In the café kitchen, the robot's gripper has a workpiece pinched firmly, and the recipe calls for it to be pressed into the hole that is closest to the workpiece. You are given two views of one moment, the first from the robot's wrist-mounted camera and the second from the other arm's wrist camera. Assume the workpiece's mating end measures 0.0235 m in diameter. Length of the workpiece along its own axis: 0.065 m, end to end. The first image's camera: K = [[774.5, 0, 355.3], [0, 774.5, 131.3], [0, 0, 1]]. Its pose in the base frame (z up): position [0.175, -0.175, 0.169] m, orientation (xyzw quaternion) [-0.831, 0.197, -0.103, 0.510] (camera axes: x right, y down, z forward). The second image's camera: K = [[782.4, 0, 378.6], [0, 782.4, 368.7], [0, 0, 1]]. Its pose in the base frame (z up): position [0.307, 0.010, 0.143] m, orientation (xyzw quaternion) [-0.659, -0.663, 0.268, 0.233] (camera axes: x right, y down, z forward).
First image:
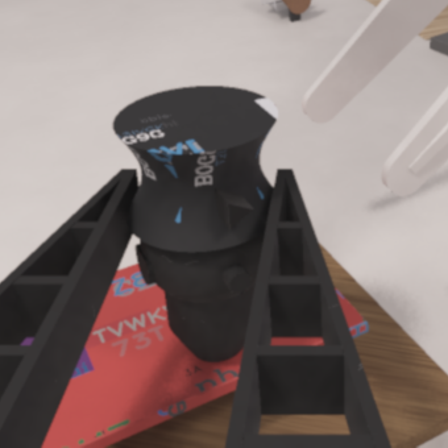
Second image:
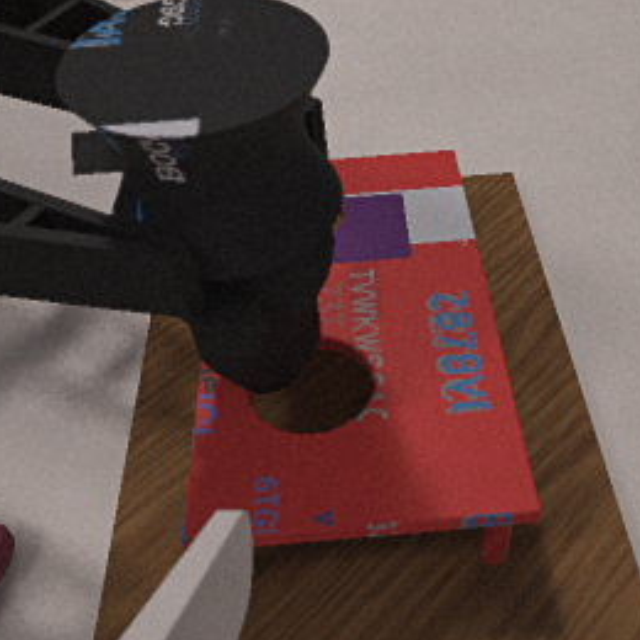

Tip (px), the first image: (217, 343)
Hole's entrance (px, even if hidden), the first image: (222, 319)
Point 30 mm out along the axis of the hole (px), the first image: (209, 227)
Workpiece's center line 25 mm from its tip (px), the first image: (210, 264)
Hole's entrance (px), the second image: (311, 382)
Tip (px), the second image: (266, 366)
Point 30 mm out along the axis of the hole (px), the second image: (292, 264)
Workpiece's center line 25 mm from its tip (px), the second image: (245, 274)
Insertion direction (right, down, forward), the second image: [0.04, 0.66, 0.75]
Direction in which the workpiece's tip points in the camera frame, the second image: [0.04, 0.63, 0.78]
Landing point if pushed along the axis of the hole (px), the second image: (267, 367)
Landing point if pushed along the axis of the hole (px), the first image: (218, 345)

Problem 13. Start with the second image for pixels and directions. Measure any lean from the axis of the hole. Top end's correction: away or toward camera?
away

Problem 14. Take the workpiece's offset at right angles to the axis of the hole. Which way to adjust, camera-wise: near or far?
Near.
